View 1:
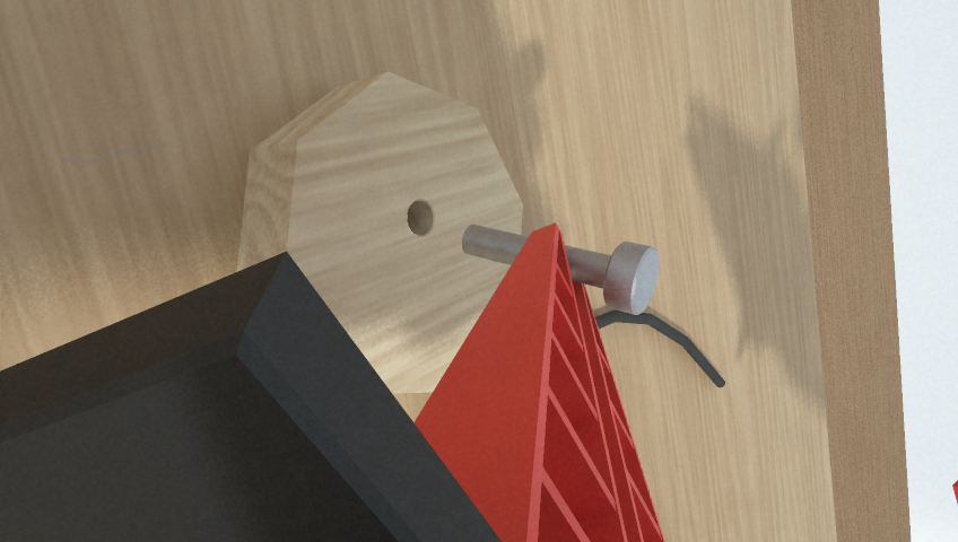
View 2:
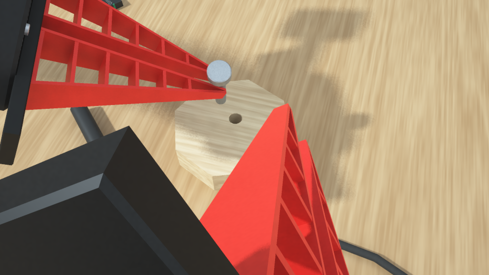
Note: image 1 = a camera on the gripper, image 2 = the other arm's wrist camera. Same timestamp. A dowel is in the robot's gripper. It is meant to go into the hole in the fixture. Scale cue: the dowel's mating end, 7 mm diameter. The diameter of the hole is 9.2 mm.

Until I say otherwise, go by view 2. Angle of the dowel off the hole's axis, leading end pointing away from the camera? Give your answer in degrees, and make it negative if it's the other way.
17
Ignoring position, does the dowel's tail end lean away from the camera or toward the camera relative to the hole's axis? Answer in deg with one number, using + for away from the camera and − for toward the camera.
-17
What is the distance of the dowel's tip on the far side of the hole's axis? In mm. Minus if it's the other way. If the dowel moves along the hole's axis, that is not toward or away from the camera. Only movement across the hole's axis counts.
-1.2
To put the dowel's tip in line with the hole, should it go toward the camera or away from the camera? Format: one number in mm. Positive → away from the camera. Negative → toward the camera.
1.2
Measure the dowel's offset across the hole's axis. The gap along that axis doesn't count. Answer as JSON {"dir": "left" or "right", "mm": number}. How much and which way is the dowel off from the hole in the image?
{"dir": "left", "mm": 8.9}
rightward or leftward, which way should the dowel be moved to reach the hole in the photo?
rightward
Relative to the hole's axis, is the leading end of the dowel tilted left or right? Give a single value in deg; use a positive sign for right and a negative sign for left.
-1
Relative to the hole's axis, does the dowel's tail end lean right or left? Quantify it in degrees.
1° right
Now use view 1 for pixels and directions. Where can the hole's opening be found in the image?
(421, 217)
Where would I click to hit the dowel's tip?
(470, 239)
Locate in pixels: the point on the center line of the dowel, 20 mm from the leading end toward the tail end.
(548, 257)
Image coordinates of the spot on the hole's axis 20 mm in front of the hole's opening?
(478, 214)
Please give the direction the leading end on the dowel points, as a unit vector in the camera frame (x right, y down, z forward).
[-0.83, -0.22, 0.51]
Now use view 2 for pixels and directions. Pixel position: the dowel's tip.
(220, 99)
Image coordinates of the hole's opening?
(235, 118)
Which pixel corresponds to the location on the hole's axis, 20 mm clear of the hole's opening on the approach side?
(234, 100)
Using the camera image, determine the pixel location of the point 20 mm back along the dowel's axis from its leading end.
(220, 86)
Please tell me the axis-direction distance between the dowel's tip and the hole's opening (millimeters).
23.5
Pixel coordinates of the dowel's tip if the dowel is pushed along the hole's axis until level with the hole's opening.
(222, 120)
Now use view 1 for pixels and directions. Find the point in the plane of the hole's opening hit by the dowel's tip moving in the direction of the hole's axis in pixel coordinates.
(402, 241)
